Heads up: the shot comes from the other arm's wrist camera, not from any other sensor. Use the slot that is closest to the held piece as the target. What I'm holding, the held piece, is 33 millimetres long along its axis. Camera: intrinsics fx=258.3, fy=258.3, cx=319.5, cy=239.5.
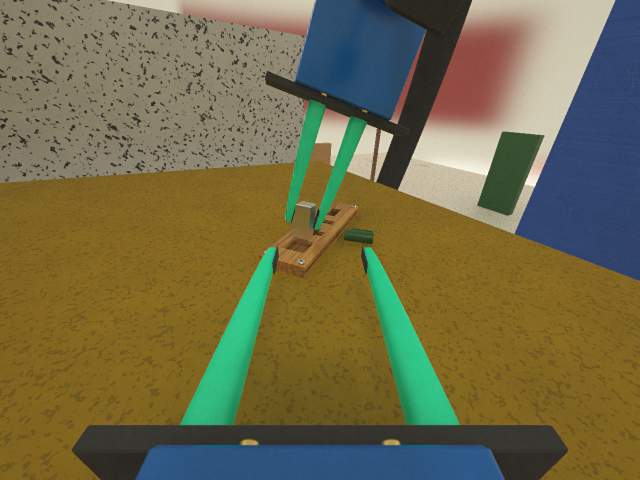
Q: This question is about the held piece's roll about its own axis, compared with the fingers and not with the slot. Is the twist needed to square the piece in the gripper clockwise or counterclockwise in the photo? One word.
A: counterclockwise
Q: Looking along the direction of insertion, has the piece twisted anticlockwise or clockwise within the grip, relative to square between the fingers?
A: clockwise
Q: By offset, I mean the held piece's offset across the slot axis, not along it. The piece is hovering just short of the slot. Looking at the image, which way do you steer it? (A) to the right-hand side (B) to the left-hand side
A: B
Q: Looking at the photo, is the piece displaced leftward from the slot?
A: No
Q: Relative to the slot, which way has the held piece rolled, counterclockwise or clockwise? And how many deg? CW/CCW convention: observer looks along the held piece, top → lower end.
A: Can't tell exactly from this view: probably between 13.0 degrees clockwise and 17.0 degrees counterclockwise. A closer look or another angle would help.
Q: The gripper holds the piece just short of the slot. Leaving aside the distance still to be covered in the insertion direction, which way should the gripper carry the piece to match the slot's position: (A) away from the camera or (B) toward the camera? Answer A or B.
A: B
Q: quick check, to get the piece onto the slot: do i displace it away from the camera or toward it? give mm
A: toward the camera, 9 mm
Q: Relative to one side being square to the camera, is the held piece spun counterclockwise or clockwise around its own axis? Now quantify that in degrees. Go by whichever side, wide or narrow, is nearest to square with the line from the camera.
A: Unclear from this view: somewhere between 28.0 degrees clockwise and 2.0 degrees counterclockwise. A closer look or another angle would help.
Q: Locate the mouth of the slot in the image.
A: (298, 245)
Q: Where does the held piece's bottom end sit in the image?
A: (302, 236)
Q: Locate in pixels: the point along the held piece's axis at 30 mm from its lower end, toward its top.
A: (306, 206)
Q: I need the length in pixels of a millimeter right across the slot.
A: 1.1
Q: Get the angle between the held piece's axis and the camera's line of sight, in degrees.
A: 68.1 degrees
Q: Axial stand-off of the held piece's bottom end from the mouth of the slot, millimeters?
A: 4 mm
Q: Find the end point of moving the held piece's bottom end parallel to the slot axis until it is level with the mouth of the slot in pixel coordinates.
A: (302, 240)
